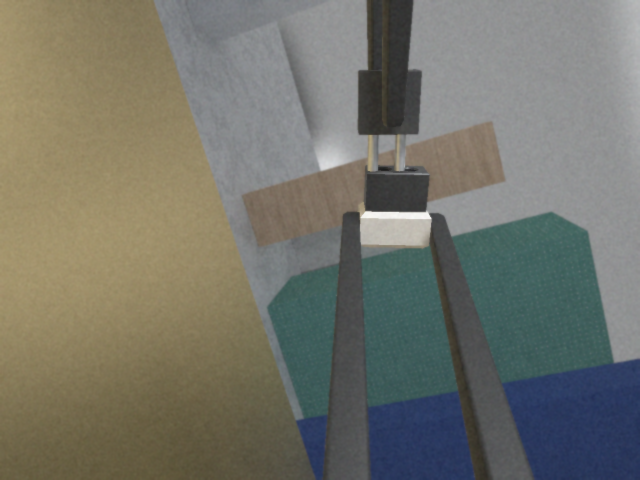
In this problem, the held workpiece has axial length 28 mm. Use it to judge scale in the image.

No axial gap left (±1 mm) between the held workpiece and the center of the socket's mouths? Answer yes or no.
yes
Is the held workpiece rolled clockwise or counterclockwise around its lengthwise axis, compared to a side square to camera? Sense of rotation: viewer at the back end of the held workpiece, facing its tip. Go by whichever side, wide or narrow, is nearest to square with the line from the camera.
counterclockwise
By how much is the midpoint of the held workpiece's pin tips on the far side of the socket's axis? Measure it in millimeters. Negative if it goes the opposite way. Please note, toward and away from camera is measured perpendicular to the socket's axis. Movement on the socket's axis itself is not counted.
-3.4
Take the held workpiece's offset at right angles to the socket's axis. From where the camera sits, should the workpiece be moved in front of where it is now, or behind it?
behind
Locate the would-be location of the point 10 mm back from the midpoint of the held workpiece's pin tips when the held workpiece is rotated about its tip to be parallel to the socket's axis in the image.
[387, 136]
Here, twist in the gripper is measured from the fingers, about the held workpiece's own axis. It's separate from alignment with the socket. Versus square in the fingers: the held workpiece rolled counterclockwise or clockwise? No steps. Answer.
clockwise
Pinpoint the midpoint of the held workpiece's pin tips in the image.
[385, 170]
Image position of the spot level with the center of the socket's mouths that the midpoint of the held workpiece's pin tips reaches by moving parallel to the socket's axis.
[385, 171]
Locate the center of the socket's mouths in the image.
[396, 169]
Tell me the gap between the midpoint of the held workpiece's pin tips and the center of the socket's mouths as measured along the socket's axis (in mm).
0.3
